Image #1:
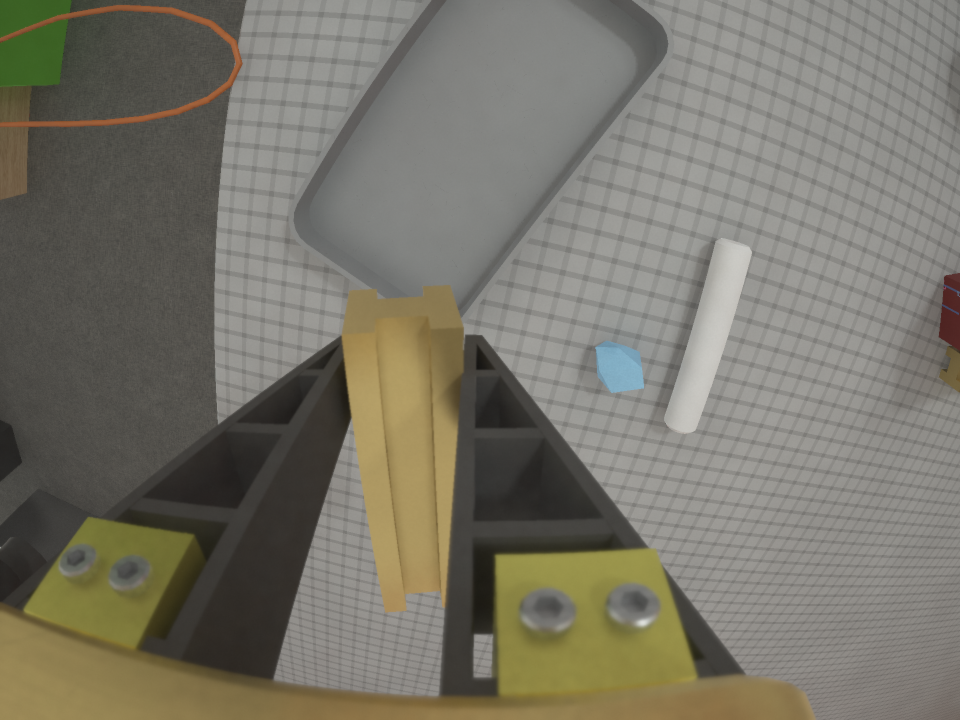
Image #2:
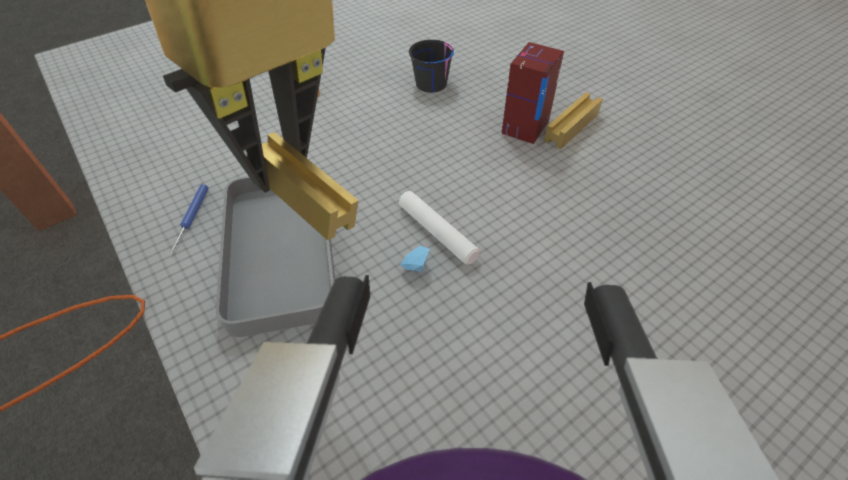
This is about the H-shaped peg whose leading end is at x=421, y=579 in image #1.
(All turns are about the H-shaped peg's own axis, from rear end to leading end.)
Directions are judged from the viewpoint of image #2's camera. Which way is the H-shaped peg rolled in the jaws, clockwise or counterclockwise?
clockwise

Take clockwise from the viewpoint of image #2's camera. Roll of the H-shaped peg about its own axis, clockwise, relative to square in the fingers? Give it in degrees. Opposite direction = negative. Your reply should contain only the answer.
9

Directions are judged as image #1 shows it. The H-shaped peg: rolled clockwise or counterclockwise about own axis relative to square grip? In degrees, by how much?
9 degrees counterclockwise
